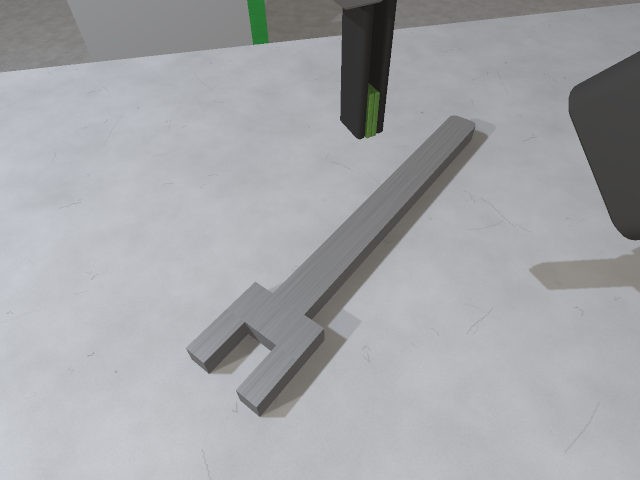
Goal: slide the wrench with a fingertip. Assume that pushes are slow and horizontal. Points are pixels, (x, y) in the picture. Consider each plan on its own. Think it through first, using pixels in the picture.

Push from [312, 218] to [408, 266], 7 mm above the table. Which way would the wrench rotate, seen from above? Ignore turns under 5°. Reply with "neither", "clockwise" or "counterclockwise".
Center of mass: [360, 234]
Looking along the push, its line passes 6 mm right of the center of mass.
Pushing on the right turns it counterclockwise.
Answer: counterclockwise

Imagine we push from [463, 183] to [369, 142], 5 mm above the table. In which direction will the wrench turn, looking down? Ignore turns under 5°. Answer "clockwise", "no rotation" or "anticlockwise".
Center of mass: [360, 234]
Looking along the push, its line passes 92 mm right of the center of mass.
Pushing on the right turns it counterclockwise.
Answer: anticlockwise

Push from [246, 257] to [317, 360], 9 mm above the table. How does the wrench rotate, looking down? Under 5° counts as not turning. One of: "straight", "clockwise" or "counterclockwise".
Center of mass: [360, 234]
Looking along the push, its line passes 75 mm right of the center of mass.
Pushing on the right turns it counterclockwise.
Answer: counterclockwise

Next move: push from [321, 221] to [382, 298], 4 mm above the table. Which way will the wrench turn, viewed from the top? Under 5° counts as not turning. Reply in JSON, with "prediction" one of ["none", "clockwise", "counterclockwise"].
Center of mass: [360, 234]
Looking along the push, its line passes 16 mm right of the center of mass.
Pushing on the right turns it counterclockwise.
Answer: {"prediction": "counterclockwise"}

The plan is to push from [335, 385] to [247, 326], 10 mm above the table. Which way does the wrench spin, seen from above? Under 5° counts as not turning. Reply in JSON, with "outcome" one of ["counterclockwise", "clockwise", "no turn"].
Center of mass: [360, 234]
Looking along the push, its line passes 99 mm left of the center of mass.
Pushing on the left turns it clockwise.
Answer: {"outcome": "clockwise"}

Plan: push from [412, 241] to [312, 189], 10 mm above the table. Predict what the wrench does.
Center of mass: [360, 234]
Looking along the push, its line passes 13 mm right of the center of mass.
Pushing on the right turns it counterclockwise.
Answer: It slides, and turns counterclockwise by about 30° (seen from above).
